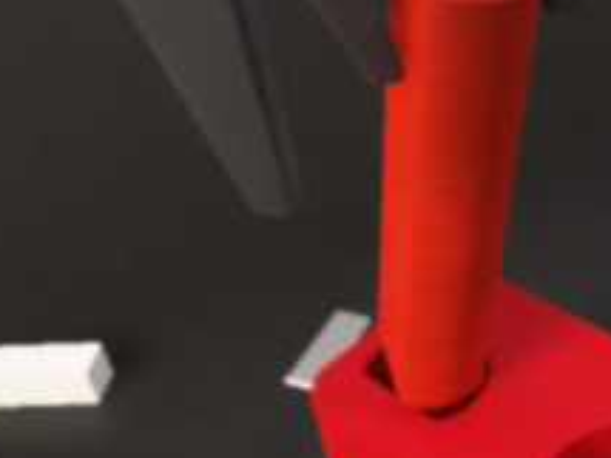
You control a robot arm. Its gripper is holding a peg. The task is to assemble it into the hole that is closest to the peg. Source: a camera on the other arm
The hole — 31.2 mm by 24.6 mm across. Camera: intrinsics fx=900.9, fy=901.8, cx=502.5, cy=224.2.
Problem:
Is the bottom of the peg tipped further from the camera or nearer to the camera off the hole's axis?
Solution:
Further
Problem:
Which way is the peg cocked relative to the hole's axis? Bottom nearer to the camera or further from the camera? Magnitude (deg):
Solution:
Further, 5°
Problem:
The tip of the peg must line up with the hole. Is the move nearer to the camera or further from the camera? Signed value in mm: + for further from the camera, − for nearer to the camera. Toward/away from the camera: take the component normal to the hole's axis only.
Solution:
-1.2
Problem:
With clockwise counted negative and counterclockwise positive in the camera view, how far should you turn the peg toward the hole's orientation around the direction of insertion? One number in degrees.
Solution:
+31°
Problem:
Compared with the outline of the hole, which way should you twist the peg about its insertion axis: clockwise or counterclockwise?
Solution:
Twist it counterclockwise.
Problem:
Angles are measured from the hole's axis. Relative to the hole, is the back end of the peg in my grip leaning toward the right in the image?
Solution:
Yes
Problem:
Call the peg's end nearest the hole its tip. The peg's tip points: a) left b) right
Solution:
a
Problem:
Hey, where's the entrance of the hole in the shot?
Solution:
(426, 373)
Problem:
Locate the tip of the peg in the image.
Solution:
(423, 359)
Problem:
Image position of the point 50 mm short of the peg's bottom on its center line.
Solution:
(436, 205)
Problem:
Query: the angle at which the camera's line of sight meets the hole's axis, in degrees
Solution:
44°
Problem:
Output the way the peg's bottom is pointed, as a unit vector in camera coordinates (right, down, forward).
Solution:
[-0.11, 0.76, 0.64]
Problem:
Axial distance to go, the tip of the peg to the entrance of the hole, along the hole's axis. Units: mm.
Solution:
3.8 mm
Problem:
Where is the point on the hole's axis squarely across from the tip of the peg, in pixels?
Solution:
(424, 362)
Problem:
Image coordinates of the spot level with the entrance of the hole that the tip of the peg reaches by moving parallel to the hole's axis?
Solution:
(425, 369)
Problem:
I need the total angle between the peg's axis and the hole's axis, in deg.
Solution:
10°
